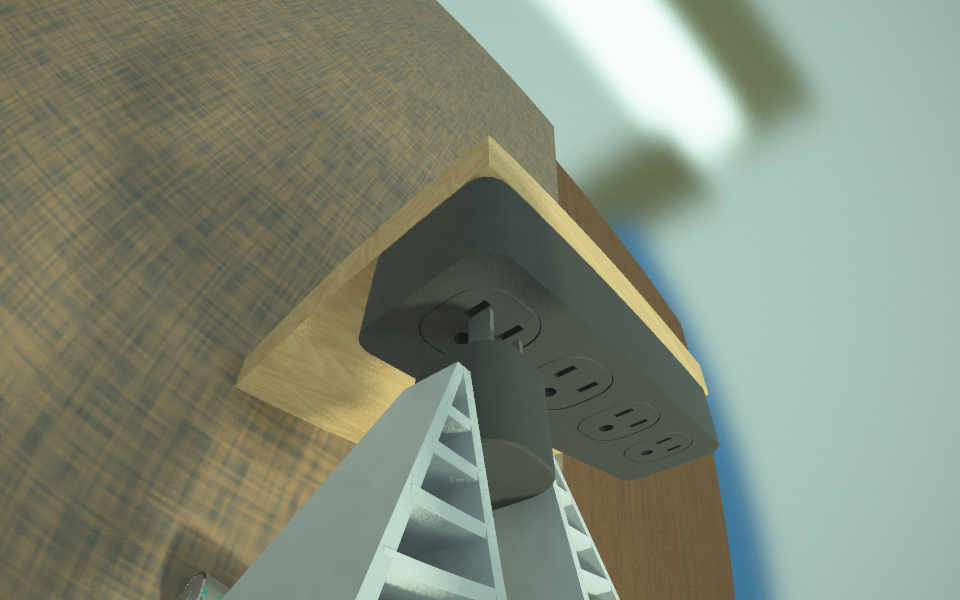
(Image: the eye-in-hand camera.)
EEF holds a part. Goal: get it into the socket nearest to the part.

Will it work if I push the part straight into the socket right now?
Not yet. Tilt the part's tail end 10° away from the camera, pivoting on its tip. Twist it 6° counterclockwise, as seen from its tail end. Then guide it straight in.
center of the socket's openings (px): x=479, y=329
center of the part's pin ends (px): x=479, y=339
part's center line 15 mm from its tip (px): x=479, y=383
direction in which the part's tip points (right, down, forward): [0.00, -0.61, 0.79]
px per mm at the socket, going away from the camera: 2.4
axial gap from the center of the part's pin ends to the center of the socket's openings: 3 mm
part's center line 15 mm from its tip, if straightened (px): x=478, y=389
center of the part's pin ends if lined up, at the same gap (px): x=479, y=339
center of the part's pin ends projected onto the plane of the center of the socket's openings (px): x=479, y=329
